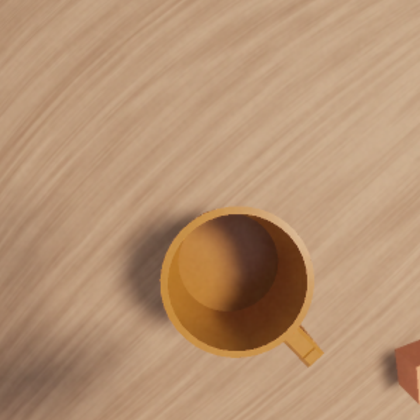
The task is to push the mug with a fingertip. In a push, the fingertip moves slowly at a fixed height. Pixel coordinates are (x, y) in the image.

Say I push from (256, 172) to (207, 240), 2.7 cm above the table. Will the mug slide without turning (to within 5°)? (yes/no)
no
